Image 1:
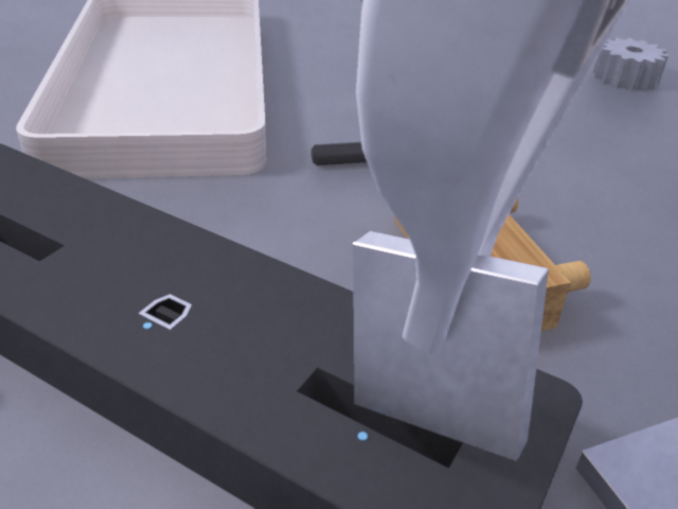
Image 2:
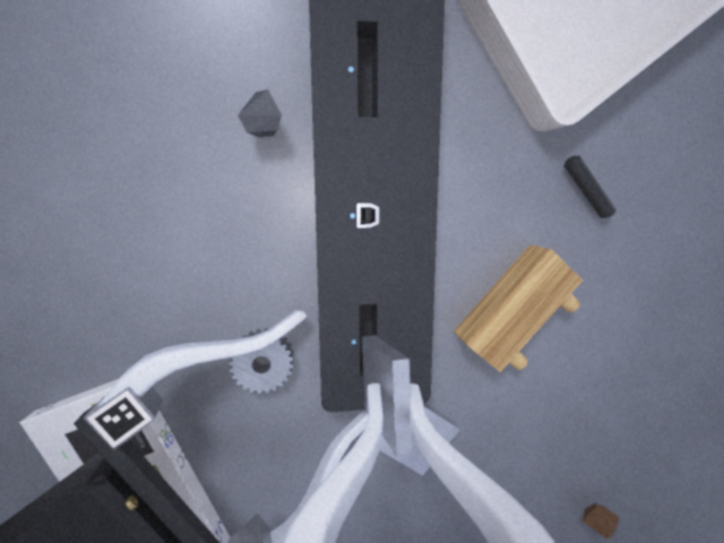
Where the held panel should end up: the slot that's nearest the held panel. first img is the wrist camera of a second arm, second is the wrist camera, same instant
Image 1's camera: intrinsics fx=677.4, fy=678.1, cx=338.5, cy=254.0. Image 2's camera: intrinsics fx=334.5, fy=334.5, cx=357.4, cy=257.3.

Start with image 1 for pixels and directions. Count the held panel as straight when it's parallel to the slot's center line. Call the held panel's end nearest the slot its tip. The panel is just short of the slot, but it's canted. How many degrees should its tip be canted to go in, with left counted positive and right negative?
+5.7°
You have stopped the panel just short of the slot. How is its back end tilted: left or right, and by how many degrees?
Left, 5.7°
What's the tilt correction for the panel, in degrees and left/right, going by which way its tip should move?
5.7° left
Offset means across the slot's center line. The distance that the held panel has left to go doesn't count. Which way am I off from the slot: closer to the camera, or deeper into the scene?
Closer to the camera.
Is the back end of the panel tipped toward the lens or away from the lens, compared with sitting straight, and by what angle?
Away from the lens, 12.1°
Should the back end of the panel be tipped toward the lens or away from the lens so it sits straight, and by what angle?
Toward the lens, 12.1°
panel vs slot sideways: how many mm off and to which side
12.7 mm, right
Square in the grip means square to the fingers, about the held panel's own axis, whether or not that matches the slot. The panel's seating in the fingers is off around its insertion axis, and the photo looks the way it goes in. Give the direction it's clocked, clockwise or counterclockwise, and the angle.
counterclockwise, 2.5°
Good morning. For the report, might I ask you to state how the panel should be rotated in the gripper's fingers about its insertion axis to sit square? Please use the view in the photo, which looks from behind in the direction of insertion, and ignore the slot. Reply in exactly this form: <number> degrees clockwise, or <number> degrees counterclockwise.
2.5 degrees clockwise
